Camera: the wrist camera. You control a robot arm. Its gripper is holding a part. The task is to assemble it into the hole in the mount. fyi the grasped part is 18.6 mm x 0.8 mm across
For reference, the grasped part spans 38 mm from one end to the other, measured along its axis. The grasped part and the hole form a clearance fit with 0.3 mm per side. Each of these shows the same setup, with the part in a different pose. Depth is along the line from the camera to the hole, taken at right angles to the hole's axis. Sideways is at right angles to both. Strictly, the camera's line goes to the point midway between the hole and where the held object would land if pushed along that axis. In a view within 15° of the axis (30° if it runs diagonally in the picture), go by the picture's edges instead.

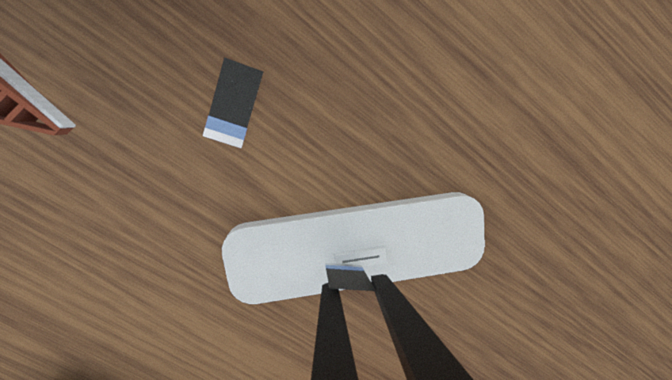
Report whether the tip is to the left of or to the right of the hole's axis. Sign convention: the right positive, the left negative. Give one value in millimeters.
-9

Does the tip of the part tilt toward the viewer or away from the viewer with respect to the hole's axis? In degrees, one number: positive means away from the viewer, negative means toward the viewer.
10

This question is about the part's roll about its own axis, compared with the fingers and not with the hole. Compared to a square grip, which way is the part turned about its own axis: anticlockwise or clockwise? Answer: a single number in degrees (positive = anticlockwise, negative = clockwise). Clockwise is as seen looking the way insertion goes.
-13

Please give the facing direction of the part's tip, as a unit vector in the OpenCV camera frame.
[-0.08, -0.04, 1.00]

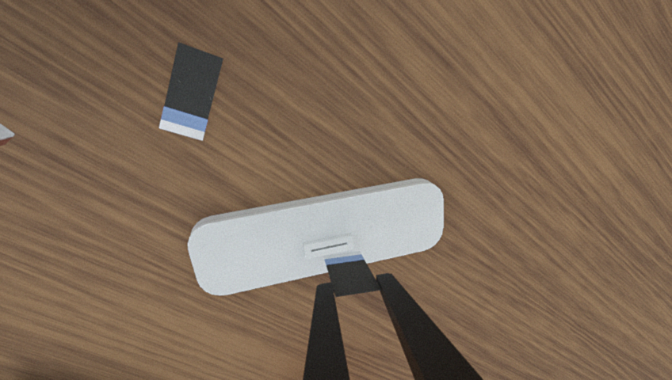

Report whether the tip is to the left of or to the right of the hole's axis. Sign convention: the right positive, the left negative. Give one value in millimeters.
4

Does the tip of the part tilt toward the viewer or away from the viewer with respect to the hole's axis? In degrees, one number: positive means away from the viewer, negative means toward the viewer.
7

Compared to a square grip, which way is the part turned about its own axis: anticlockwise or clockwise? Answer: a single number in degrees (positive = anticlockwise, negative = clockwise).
-3

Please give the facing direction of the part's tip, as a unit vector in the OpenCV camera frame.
[-0.16, -0.23, 0.96]
